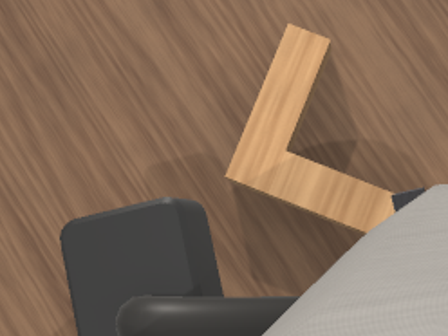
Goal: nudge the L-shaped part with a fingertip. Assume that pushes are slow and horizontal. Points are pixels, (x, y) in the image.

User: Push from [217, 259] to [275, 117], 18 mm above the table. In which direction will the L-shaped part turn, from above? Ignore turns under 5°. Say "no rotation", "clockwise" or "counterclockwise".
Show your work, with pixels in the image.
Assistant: In the image, it goes mostly up.
The center of mass is at [310, 153].
The push's line passes left of the center of mass.
Pushing up, left of the center of mass, turns it clockwise.
Answer: clockwise
